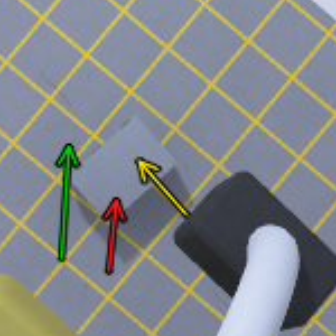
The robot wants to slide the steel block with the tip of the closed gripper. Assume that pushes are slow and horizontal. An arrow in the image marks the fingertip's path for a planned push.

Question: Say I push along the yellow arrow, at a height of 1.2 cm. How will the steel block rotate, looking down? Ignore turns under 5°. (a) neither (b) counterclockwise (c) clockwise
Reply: b
